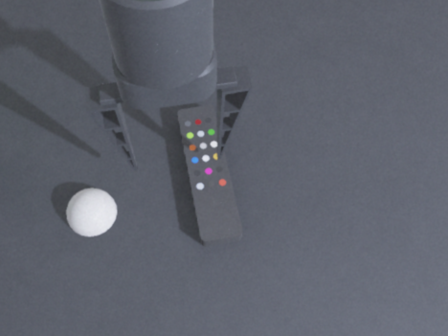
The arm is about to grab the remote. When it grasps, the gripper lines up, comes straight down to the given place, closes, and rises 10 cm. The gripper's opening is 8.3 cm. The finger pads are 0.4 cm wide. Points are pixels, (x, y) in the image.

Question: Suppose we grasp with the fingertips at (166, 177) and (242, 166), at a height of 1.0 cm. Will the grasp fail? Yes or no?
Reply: No
